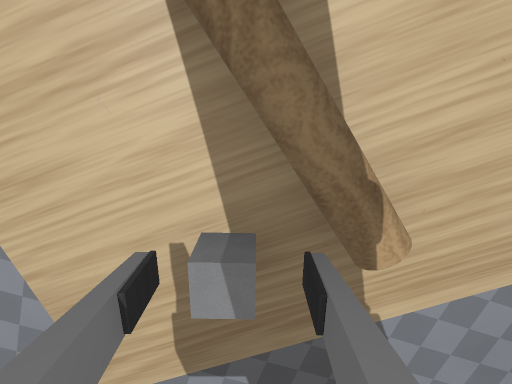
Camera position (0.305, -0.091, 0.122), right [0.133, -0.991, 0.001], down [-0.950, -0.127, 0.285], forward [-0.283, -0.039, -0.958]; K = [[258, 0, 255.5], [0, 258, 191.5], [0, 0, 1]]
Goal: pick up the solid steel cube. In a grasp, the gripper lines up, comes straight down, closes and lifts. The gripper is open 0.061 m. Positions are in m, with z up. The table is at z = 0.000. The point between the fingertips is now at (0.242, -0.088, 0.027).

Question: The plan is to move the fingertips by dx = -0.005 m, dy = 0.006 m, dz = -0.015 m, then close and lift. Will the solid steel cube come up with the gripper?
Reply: Yes

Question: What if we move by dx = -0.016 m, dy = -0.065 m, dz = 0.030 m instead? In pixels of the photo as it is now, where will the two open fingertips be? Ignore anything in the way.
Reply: (317, 379) and (497, 380)

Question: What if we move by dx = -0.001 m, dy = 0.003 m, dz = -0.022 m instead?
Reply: (169, 242) and (289, 243)

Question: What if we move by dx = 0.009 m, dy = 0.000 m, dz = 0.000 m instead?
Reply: (158, 247) and (307, 248)

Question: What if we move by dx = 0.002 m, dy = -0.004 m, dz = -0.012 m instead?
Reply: (177, 250) and (308, 251)

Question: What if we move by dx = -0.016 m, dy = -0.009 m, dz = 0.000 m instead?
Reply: (178, 300) and (316, 301)
